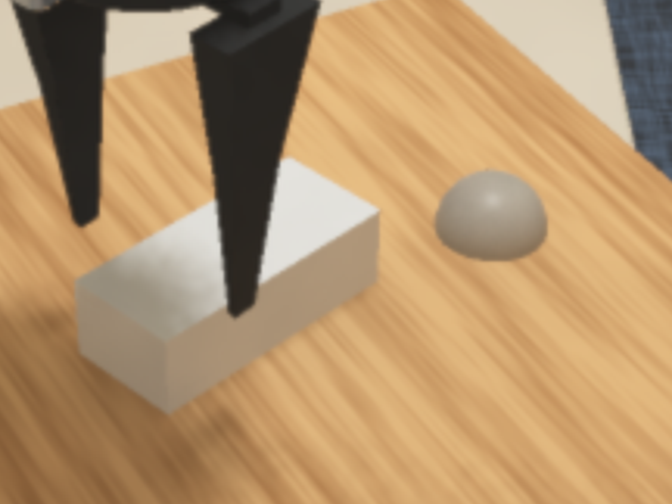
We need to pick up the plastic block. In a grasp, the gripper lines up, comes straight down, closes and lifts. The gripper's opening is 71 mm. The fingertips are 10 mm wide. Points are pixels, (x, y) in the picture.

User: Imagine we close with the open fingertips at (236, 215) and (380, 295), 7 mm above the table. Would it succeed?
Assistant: Yes
